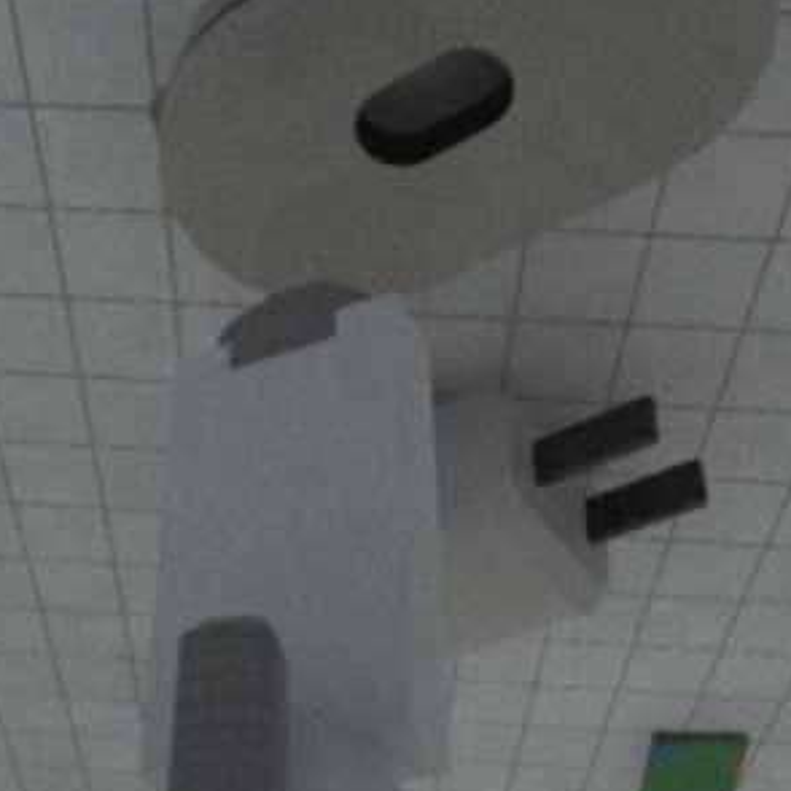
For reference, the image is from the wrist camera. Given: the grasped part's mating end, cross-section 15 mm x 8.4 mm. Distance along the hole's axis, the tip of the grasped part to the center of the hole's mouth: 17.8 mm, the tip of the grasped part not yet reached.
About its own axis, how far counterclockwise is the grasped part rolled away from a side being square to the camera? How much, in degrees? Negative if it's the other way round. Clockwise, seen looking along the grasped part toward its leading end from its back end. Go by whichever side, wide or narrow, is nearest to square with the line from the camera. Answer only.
25
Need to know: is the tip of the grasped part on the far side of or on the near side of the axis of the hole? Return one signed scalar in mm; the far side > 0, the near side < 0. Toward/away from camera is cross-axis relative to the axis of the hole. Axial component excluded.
7.6
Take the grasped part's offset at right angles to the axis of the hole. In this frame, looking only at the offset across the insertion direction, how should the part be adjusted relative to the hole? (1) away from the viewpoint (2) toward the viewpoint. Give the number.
2
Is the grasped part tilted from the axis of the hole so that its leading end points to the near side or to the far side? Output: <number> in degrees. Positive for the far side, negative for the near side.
-1
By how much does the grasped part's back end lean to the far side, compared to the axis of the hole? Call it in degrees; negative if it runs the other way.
1
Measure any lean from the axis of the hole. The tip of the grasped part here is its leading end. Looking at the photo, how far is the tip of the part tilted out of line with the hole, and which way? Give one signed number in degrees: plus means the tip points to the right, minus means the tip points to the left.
-3°
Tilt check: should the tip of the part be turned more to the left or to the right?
right
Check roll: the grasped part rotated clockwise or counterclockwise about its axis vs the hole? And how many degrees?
12° clockwise
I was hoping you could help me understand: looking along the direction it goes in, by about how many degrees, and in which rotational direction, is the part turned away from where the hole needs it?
12° clockwise
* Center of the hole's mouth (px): x=433, y=109
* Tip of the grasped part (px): x=303, y=303
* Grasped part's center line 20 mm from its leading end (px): x=299, y=485
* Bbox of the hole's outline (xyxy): [354, 47, 514, 167]
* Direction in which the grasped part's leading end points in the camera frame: [0.02, -0.82, 0.57]
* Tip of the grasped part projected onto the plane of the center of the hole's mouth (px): x=316, y=173
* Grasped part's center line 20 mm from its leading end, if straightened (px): x=284, y=480
